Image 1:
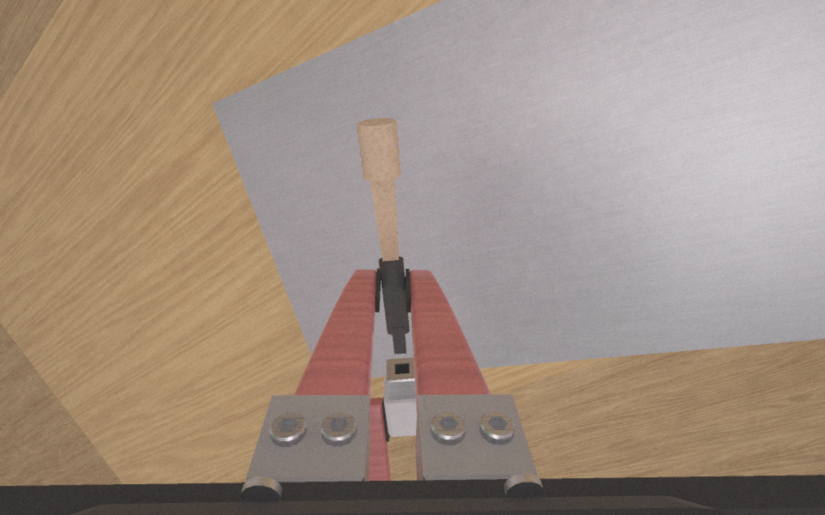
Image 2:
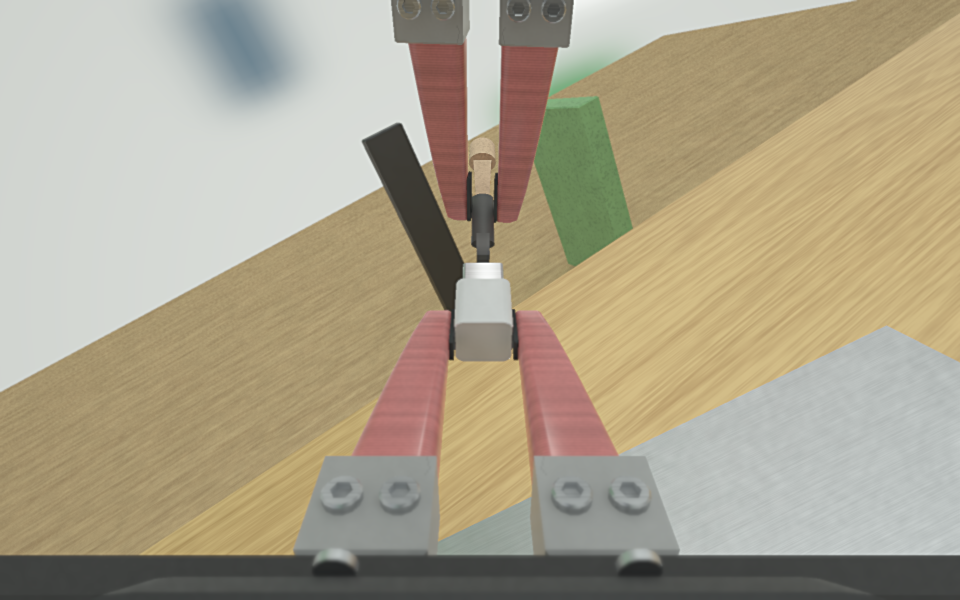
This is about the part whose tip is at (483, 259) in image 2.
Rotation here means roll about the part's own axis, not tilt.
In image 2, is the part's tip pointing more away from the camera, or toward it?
toward
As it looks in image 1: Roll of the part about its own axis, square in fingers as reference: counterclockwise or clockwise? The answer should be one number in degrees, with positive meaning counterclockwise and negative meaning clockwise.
0
